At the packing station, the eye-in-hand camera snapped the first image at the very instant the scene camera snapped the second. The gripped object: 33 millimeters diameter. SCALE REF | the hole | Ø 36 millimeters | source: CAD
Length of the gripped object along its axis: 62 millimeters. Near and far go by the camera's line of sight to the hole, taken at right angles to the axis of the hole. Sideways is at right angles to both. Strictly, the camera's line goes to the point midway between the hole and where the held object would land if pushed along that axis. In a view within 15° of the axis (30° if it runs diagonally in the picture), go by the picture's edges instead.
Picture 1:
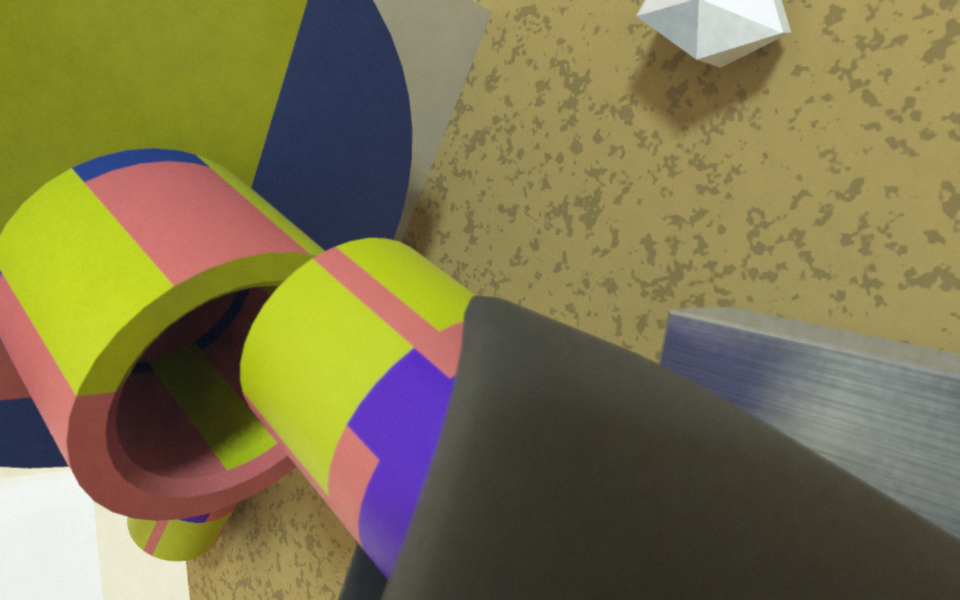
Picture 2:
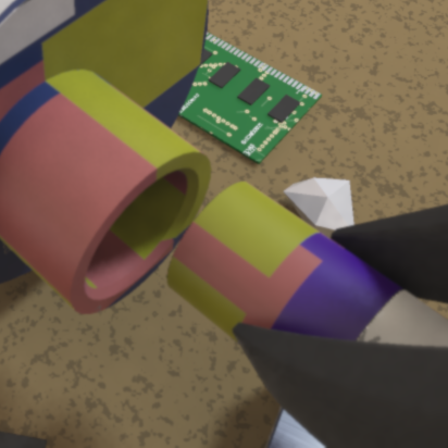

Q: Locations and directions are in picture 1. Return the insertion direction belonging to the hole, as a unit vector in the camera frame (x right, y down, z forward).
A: [-0.67, -0.51, 0.54]

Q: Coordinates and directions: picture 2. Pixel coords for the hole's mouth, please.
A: (143, 235)

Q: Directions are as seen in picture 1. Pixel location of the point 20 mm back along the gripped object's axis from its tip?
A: (429, 417)

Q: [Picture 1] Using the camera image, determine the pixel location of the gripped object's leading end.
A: (345, 337)

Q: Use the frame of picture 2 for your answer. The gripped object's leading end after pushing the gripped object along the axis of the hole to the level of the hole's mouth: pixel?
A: (183, 215)

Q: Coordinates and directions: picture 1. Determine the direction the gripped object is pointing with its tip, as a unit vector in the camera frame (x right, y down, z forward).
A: [-0.66, -0.50, 0.57]

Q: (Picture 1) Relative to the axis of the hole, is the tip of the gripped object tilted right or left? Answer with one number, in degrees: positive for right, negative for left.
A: 0

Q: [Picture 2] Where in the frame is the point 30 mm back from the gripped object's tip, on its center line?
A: (309, 310)

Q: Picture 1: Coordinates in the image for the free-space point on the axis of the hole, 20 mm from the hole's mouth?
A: (316, 478)

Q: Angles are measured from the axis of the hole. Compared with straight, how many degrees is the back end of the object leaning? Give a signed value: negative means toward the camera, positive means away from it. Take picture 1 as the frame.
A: -2°

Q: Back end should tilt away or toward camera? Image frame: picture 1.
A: away

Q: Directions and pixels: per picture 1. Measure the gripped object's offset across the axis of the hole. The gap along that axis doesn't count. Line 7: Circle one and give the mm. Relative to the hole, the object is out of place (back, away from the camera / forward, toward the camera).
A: Forward, toward the camera, 4.3 mm

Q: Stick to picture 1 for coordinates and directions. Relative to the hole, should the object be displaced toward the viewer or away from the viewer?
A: Away from the viewer

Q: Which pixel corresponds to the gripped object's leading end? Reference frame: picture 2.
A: (209, 235)

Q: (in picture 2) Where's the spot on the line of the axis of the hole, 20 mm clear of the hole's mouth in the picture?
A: (206, 288)

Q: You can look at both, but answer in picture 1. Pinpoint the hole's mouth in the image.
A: (245, 393)

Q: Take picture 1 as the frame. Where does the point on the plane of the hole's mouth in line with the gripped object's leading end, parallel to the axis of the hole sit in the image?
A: (314, 308)

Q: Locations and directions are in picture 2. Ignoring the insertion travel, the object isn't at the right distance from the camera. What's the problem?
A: It's too far from the camera.
